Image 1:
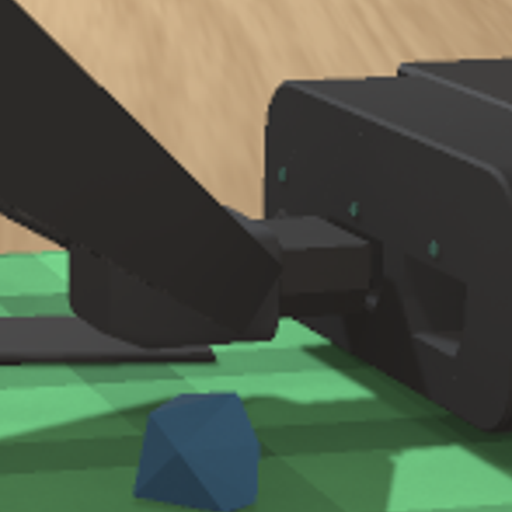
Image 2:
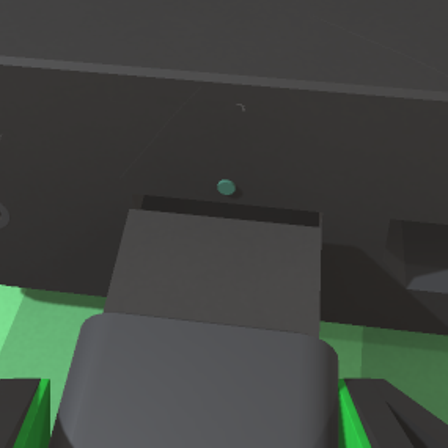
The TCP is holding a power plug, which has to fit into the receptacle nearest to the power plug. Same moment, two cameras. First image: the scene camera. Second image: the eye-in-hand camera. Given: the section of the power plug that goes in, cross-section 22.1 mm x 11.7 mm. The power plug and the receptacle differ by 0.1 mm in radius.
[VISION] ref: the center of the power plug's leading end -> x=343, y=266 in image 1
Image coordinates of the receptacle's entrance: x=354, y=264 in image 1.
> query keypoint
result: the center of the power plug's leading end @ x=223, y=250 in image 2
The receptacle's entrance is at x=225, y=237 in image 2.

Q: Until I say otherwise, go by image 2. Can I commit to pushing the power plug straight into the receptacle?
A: Yes. It's lined up and straight, so push it straight in.
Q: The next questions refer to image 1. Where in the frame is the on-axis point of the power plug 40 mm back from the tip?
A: x=104, y=281
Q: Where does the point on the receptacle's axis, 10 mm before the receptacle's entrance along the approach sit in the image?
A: x=295, y=268
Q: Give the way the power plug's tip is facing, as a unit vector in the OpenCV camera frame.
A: [0.93, -0.02, 0.37]
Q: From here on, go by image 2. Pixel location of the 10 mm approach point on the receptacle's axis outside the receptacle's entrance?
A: x=215, y=307
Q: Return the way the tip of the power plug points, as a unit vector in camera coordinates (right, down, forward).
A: [0.13, -0.57, 0.81]
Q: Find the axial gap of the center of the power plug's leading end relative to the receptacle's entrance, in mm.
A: 1.9 mm
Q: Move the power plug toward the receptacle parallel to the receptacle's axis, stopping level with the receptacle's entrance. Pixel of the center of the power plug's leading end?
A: x=225, y=237
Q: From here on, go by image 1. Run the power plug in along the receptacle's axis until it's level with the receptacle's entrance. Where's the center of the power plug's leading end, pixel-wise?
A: x=354, y=265
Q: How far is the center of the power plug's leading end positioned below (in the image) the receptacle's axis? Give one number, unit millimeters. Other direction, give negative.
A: 0.1
